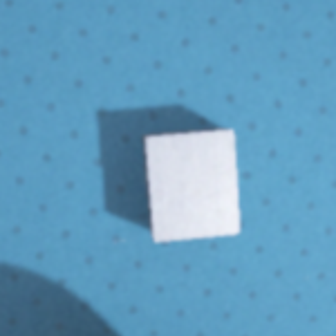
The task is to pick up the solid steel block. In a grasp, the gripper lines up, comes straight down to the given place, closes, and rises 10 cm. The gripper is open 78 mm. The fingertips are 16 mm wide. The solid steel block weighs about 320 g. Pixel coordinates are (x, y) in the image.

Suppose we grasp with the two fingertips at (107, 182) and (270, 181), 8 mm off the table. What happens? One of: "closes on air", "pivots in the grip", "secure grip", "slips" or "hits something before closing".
secure grip
